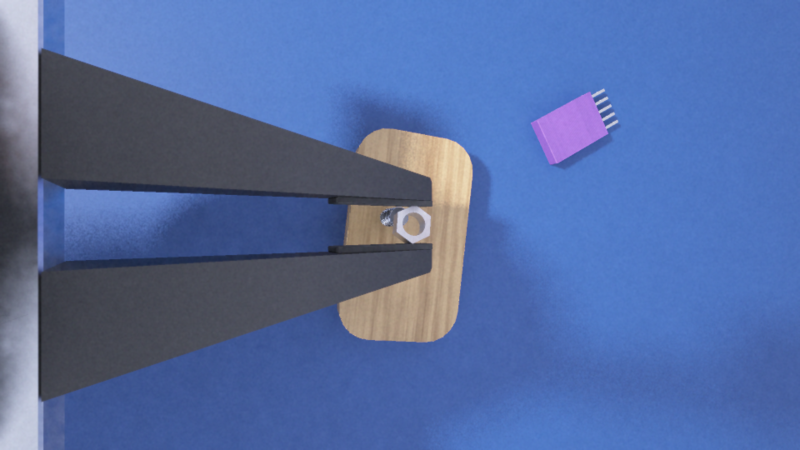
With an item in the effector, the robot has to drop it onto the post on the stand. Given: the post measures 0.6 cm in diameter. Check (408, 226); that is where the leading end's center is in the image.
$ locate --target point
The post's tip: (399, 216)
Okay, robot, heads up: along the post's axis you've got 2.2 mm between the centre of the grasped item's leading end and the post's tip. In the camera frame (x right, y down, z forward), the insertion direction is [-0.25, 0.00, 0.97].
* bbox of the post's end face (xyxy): [389, 206, 408, 226]
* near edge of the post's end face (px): (389, 216)
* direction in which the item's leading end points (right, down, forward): [-0.26, 0.16, 0.95]
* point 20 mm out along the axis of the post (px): (419, 214)
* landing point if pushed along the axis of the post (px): (406, 226)
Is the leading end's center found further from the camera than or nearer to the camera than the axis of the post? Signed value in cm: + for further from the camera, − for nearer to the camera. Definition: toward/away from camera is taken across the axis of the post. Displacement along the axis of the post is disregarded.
0.22
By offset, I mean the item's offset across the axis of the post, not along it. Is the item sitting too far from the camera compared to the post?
Yes
